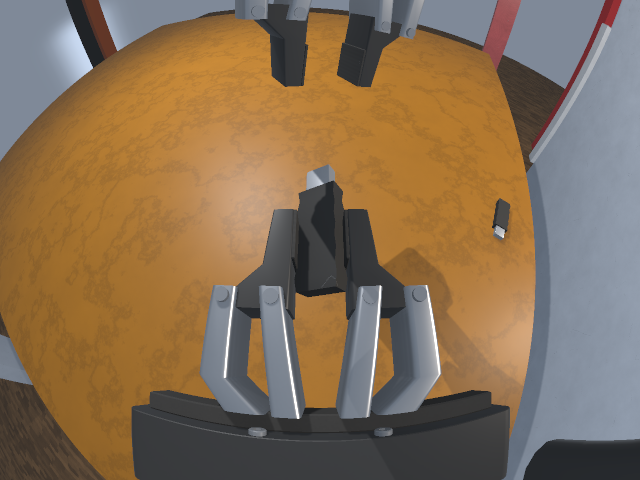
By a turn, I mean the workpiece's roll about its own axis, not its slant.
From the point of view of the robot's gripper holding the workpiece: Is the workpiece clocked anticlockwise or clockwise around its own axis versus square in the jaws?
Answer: Anticlockwise
